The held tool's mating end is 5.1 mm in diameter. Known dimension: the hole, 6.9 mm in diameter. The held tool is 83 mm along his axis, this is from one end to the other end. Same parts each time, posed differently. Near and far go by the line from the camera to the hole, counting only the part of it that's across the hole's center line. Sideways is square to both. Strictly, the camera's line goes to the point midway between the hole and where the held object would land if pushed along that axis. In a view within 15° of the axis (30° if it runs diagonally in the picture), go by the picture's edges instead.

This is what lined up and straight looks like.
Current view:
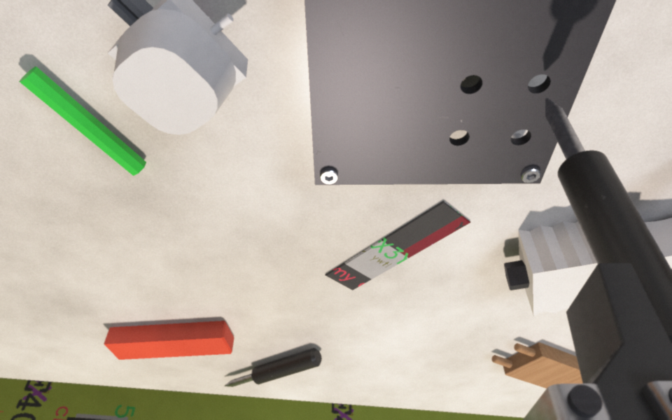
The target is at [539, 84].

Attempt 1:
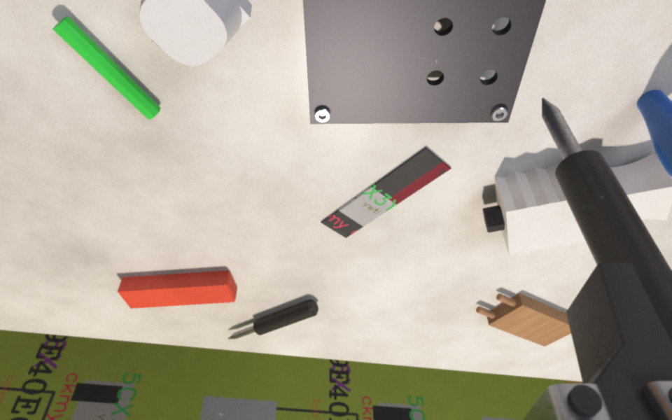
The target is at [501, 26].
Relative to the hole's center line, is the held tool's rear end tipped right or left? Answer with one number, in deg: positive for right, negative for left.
1
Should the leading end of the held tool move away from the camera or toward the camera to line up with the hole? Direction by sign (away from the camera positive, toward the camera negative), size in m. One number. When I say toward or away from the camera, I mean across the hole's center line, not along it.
-0.0013
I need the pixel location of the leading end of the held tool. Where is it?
[542, 98]

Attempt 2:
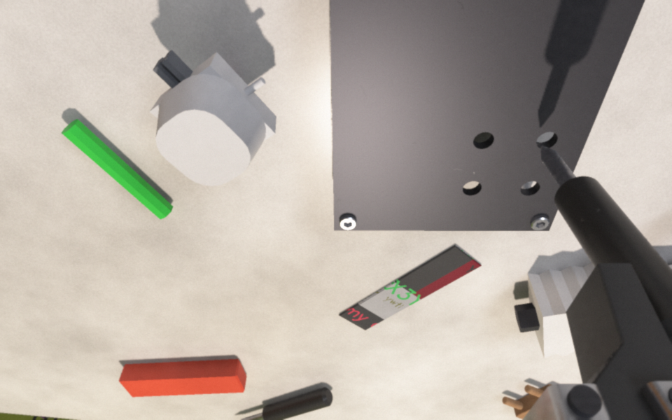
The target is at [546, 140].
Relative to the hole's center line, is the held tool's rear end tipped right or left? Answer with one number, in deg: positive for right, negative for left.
5
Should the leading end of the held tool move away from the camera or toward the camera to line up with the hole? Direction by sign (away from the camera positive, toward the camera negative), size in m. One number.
0.0038
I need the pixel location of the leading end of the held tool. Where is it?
[541, 146]

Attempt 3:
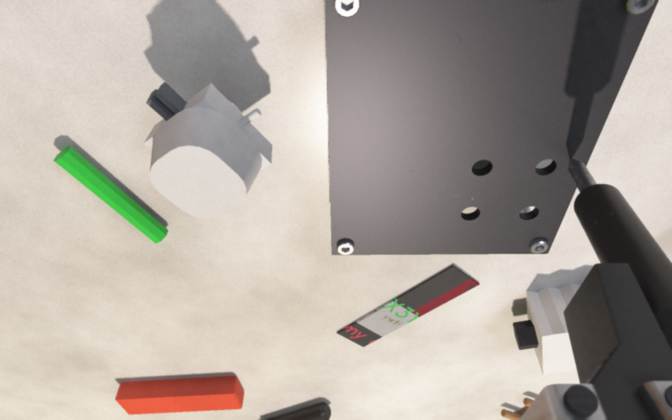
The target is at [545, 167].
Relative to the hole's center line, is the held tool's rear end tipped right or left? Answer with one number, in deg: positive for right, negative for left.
0
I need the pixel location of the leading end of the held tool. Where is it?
[570, 159]

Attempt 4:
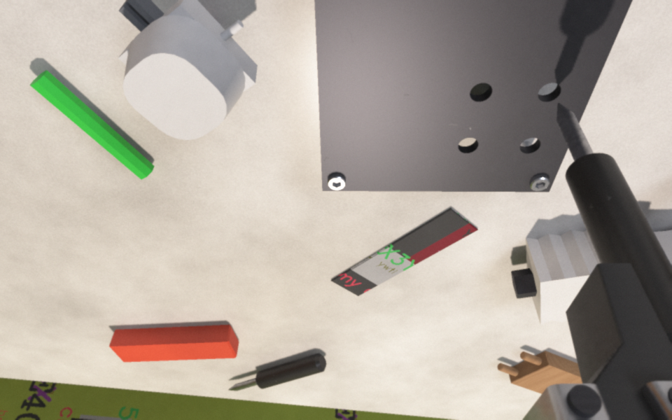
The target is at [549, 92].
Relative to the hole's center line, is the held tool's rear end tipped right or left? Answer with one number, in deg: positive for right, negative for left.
-1
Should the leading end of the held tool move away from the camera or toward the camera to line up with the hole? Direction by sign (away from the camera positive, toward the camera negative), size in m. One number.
-0.0013
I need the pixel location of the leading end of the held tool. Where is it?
[558, 103]

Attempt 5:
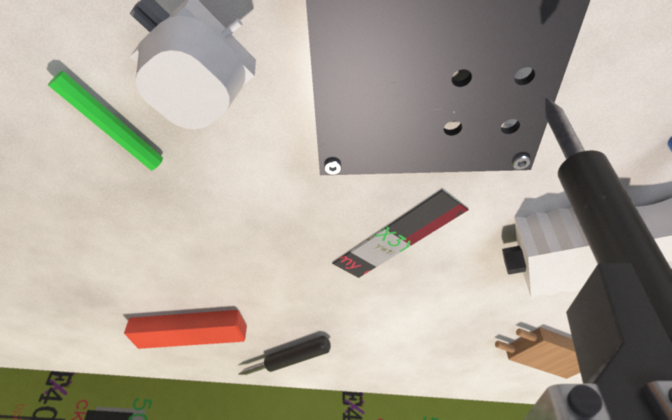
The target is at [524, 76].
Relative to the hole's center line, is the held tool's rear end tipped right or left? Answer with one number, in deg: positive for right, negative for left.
0
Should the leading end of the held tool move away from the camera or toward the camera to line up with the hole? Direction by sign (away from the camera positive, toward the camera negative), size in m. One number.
0.0043
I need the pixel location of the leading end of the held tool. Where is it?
[546, 98]

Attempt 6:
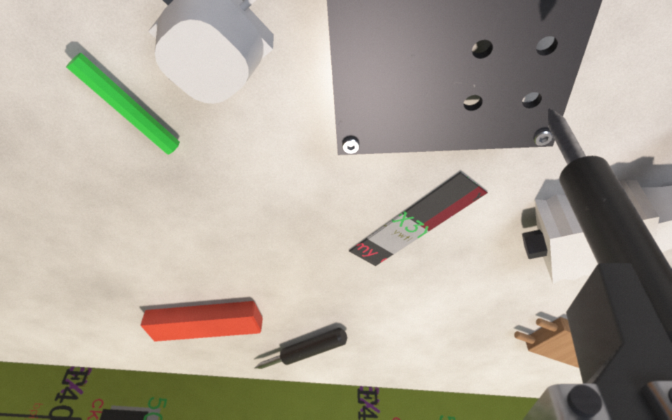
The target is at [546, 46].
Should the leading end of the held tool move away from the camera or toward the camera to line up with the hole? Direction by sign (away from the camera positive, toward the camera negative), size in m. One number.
-0.0030
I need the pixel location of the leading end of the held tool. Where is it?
[549, 109]

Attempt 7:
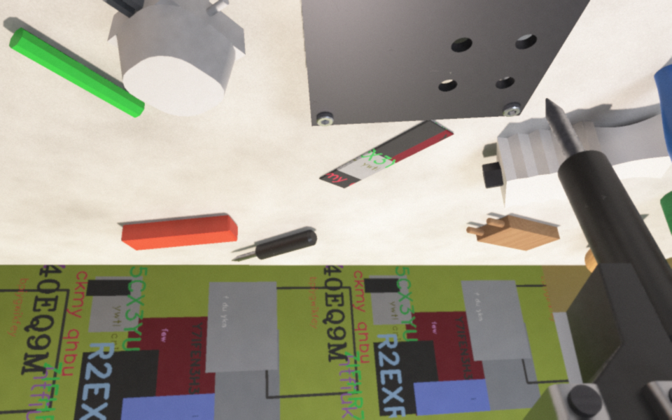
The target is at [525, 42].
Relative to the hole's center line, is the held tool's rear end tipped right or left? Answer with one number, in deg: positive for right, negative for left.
7
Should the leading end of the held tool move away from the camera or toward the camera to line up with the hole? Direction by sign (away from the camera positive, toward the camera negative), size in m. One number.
0.0024
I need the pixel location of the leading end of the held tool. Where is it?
[546, 98]
